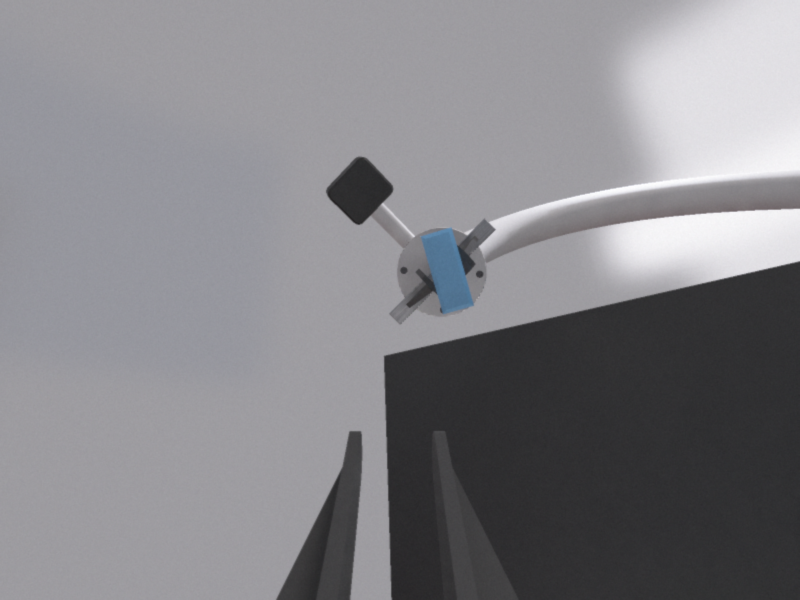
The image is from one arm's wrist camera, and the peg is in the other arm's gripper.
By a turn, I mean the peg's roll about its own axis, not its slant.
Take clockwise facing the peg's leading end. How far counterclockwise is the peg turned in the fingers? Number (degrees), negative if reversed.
-29

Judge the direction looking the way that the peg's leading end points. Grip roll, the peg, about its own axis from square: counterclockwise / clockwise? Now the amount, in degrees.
counterclockwise, 29°

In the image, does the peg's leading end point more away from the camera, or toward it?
toward

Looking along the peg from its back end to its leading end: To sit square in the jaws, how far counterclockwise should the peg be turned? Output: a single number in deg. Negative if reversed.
-29
